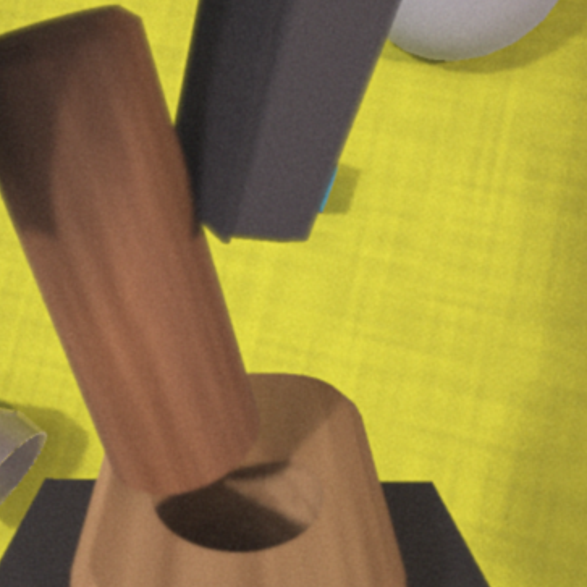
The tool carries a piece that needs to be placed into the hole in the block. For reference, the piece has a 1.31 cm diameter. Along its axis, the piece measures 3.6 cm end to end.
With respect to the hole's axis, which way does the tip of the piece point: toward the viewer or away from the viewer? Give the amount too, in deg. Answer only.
Away, 4°

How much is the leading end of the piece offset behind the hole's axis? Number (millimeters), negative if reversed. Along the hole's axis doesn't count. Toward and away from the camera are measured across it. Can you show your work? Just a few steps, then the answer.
Tip at (188, 447), hole at (237, 489)
Gap along the axis ≈ 1.5 mm
Pushed straight in, it lands at (188, 462)
Its miss has a component of 28.4 px away from the viewer
Scale that way ≈ 7.7 px/mm
Offset = 28.4 / 7.7 = 3.7 mm
So: 3.7

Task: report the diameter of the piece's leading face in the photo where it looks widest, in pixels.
128 px

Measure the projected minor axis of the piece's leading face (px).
79 px

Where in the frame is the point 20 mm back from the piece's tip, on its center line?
(116, 239)

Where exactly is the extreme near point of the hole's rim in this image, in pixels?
(241, 553)

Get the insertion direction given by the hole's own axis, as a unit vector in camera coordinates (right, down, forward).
[0.00, 0.95, 0.32]
